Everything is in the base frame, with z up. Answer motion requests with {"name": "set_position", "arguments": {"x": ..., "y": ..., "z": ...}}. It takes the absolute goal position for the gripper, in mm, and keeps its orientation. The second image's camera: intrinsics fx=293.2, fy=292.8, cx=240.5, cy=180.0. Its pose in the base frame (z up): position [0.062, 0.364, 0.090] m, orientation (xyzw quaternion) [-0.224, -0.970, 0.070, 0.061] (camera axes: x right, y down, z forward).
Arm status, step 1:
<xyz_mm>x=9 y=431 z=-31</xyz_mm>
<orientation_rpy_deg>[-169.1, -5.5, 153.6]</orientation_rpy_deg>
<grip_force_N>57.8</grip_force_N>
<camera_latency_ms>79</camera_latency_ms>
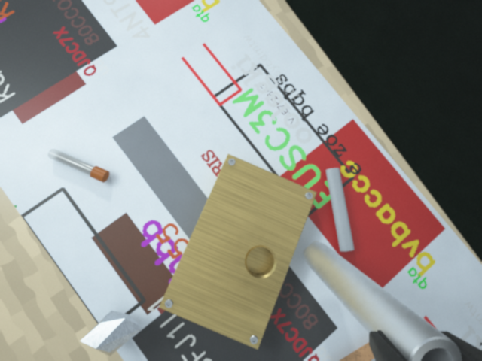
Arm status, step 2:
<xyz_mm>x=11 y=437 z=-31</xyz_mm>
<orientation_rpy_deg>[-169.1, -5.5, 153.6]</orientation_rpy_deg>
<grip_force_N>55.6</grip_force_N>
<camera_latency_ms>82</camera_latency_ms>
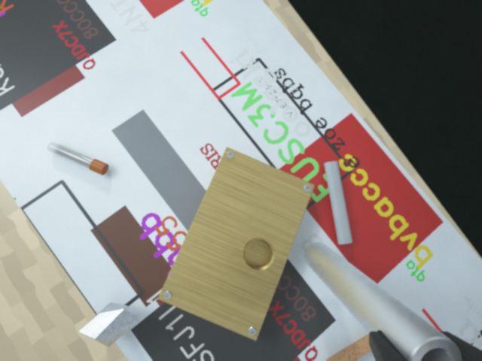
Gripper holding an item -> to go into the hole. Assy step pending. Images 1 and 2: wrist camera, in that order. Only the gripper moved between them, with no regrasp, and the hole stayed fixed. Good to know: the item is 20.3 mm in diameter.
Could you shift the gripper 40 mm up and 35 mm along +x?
{"name": "set_position", "arguments": {"x": 46, "y": 437, "z": 9}}
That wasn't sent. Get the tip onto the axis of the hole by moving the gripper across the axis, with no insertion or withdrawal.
{"name": "set_position", "arguments": {"x": 49, "y": 416, "z": -31}}
